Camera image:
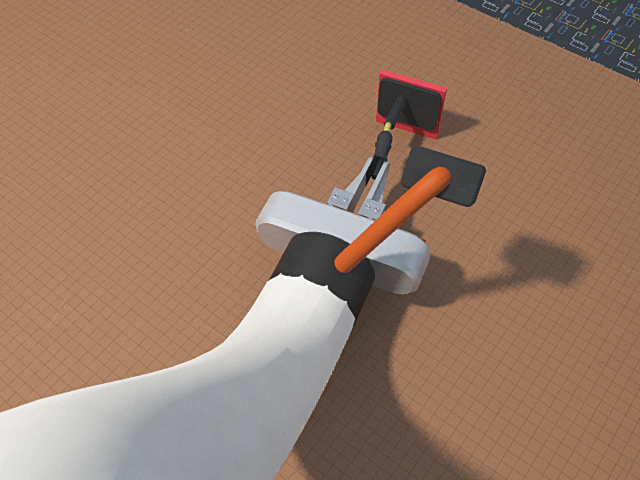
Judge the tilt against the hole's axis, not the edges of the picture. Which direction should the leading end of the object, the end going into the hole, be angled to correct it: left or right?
right
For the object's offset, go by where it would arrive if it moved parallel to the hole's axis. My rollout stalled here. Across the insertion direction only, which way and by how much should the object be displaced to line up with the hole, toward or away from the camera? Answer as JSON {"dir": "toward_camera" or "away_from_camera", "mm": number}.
{"dir": "away_from_camera", "mm": 3.8}
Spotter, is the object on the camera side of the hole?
Yes
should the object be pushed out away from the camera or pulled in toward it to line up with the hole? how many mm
pushed out away from the camera, 3.8 mm
